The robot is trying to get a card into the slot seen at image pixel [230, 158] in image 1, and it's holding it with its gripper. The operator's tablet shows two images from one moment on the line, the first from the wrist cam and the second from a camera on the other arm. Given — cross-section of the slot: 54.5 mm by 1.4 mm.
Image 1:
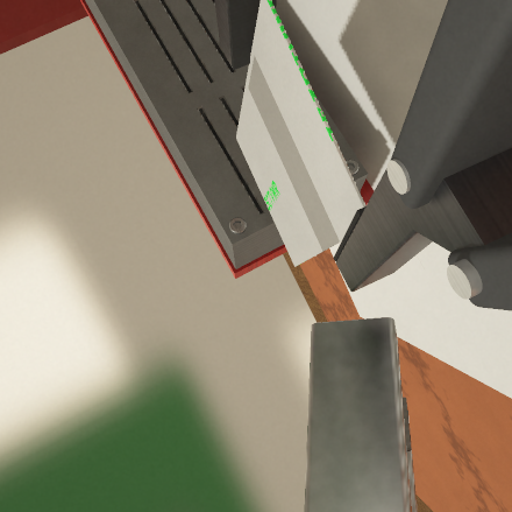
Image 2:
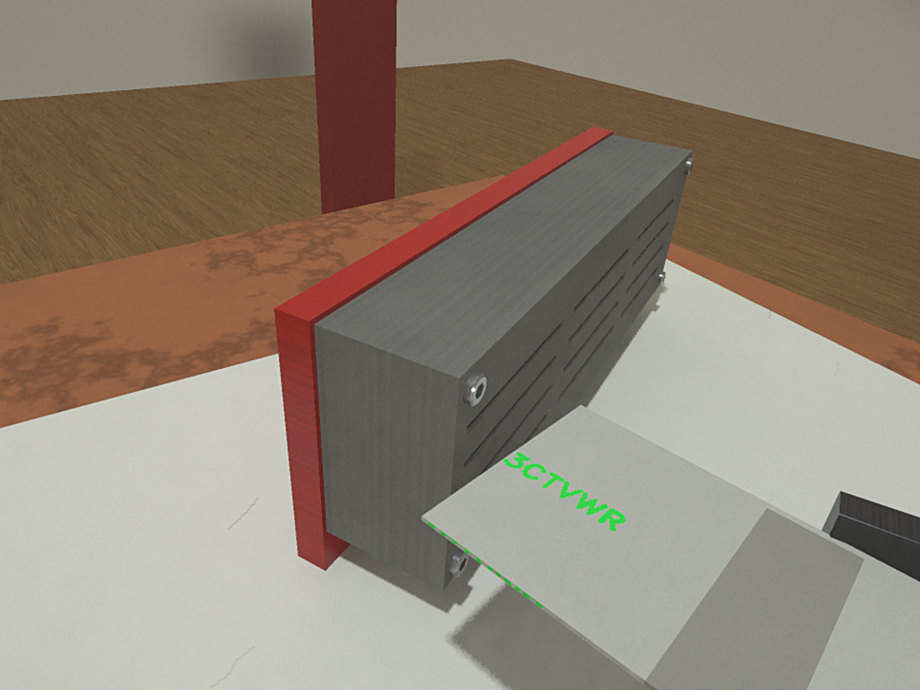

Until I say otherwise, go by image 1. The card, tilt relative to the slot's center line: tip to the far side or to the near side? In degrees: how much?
11° to the far side

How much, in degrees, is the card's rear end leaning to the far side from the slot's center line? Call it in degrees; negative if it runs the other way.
-11

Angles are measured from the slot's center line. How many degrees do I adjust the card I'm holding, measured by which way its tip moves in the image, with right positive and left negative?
6°

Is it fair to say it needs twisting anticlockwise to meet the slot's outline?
Yes

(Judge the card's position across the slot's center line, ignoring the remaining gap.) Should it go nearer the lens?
No
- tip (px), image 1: (266, 201)
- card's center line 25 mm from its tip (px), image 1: (275, 184)
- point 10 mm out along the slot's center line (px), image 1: (228, 146)
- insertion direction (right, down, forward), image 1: [0.00, 0.26, 0.97]
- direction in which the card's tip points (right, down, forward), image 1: [-0.11, 0.07, 0.99]
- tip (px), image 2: (511, 454)
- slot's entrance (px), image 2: (521, 369)
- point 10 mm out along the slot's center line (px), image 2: (559, 383)
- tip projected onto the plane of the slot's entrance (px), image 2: (466, 436)
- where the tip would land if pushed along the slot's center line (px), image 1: (265, 212)

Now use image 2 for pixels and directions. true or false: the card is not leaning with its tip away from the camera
false

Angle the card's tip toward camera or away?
toward

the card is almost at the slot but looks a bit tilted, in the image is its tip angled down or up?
its tip is angled up.

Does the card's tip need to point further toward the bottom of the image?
Yes
